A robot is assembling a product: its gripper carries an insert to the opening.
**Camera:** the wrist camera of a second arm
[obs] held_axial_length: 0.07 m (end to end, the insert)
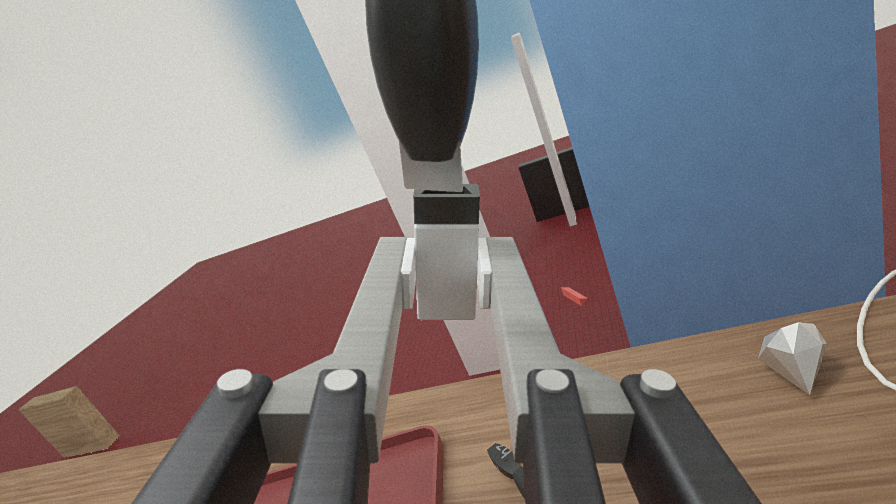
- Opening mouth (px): (446, 190)
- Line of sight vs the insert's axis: 66 degrees
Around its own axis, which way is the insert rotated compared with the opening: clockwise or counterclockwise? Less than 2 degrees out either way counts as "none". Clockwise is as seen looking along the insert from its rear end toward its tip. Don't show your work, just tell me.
Clockwise
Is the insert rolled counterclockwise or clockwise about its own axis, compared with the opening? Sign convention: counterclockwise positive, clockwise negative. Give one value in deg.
-16
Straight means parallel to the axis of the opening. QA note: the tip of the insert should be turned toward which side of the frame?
Left
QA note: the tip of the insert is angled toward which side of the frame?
Right
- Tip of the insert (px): (436, 185)
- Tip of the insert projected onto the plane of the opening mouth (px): (437, 242)
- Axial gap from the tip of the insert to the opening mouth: 11.2 mm
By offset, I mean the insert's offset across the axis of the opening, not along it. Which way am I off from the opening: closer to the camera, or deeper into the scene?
Closer to the camera.
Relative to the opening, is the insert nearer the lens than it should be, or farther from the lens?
Nearer
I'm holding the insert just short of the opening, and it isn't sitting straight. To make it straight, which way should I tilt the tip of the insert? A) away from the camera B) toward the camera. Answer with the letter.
B
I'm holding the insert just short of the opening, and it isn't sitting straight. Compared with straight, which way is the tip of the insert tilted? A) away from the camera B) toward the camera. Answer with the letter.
A
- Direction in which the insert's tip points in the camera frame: [0.07, 0.84, 0.54]
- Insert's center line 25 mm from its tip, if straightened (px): (435, 29)
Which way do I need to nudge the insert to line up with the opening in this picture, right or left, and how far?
Right, 1.9 mm
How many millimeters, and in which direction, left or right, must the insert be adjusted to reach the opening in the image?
1.9 mm, right
